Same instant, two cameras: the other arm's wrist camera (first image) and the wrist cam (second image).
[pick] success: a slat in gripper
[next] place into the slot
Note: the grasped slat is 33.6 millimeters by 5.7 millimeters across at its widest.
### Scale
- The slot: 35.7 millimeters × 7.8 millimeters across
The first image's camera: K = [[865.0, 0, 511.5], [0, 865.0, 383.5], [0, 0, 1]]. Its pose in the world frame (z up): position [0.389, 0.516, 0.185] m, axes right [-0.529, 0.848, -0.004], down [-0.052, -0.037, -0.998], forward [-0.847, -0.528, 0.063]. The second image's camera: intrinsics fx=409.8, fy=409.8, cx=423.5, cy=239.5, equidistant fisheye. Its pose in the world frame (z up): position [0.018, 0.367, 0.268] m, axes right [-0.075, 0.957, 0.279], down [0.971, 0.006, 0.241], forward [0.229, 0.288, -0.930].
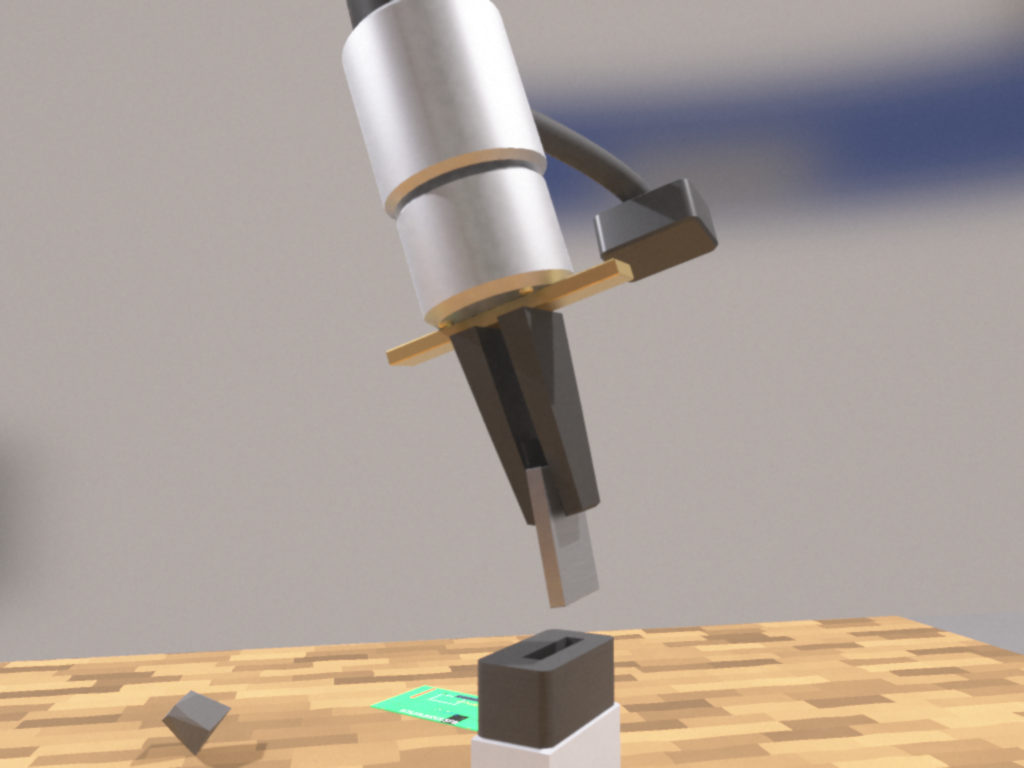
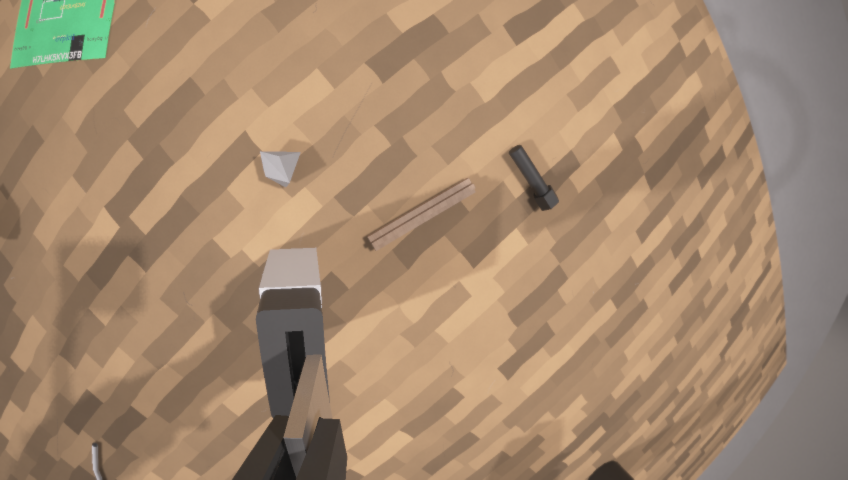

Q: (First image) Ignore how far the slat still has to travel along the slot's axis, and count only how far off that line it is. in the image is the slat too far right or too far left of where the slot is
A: too far right
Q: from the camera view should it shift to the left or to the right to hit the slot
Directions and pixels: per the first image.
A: to the left
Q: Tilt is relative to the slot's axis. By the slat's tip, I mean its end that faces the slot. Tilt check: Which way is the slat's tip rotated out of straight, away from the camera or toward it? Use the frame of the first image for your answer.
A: The tip is rotated 3° toward the camera.
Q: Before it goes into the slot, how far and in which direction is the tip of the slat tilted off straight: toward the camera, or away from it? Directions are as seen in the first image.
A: 3° toward the camera
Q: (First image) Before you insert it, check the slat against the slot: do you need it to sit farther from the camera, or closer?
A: Farther
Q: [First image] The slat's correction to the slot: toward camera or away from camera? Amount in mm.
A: Away from camera, 4.1 mm.
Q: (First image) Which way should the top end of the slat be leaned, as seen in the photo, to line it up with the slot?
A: Right
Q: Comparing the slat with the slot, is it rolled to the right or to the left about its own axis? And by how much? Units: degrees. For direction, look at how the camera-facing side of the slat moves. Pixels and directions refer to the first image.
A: Right, 4°
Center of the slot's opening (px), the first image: (554, 647)
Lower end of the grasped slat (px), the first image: (576, 598)
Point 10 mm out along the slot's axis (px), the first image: (554, 619)
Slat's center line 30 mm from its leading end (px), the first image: (560, 514)
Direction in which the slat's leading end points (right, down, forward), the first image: [0.17, 0.98, -0.13]
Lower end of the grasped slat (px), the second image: (320, 389)
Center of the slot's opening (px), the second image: (298, 367)
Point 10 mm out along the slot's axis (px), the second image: (298, 379)
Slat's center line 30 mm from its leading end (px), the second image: (310, 440)
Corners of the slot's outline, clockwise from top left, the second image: (284, 331), (303, 330), (310, 399), (293, 400)
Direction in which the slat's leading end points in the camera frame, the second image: [-0.10, -0.27, 0.96]
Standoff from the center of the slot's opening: 18.2 mm
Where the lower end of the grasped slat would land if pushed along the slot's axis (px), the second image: (317, 366)
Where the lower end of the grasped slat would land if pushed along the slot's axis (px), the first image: (576, 650)
